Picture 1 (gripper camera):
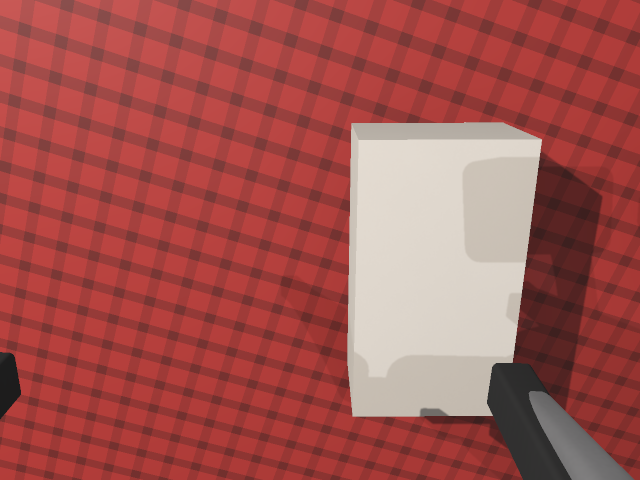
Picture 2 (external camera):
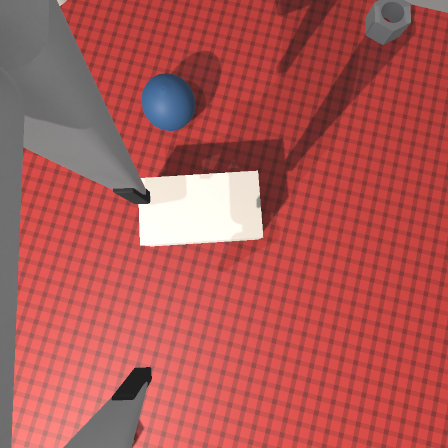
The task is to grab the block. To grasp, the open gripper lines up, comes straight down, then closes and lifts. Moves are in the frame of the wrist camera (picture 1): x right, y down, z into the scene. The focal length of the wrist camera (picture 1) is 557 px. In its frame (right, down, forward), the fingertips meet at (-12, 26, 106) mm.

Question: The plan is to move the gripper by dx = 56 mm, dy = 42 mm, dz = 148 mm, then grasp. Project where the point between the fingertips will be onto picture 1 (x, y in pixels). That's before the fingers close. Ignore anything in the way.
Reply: (415, 390)

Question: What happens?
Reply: A finger catches its edge, and pushes it aside.

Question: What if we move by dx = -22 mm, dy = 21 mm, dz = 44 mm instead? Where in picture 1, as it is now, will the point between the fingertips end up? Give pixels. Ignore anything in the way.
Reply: (193, 417)

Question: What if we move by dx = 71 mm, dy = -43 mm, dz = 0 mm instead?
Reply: (631, 152)
